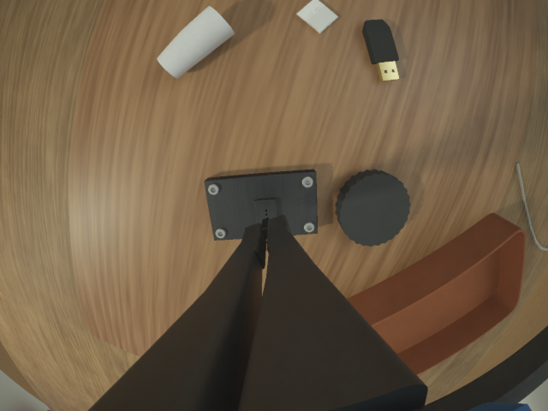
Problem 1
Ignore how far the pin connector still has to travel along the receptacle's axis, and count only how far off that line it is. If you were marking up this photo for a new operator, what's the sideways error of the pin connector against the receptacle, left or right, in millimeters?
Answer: Right, 1.1 mm
